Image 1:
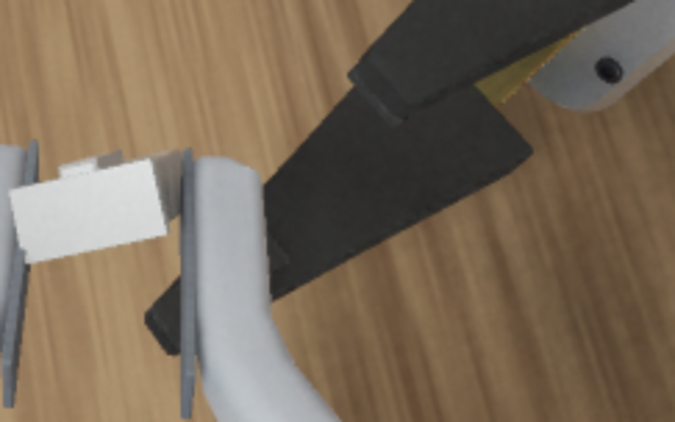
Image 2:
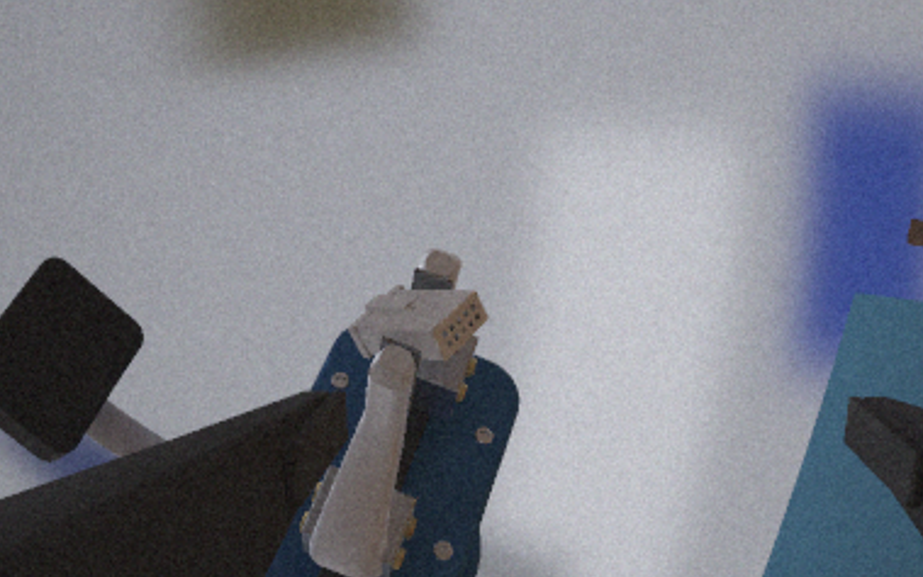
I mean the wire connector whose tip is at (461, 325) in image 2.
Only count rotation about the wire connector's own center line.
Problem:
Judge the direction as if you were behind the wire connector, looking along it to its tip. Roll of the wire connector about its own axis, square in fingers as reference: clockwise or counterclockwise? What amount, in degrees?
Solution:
16 degrees counterclockwise
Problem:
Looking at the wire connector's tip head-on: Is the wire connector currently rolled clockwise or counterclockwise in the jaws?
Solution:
clockwise
